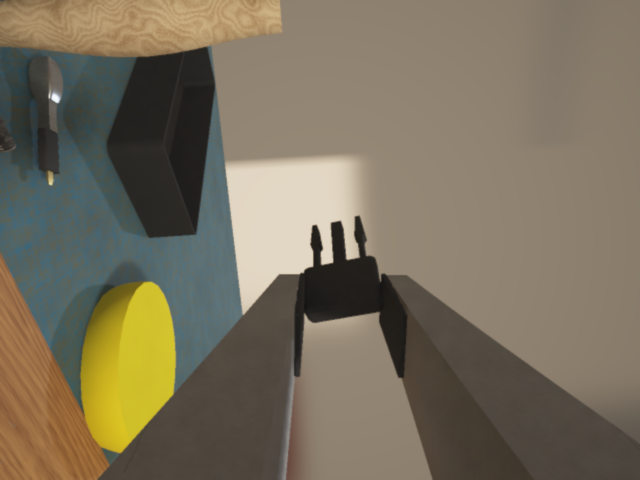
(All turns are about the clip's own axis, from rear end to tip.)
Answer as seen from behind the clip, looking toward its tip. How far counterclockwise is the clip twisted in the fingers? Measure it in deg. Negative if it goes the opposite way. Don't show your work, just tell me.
+16
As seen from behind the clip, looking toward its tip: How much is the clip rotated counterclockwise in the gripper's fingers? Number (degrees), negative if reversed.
+16
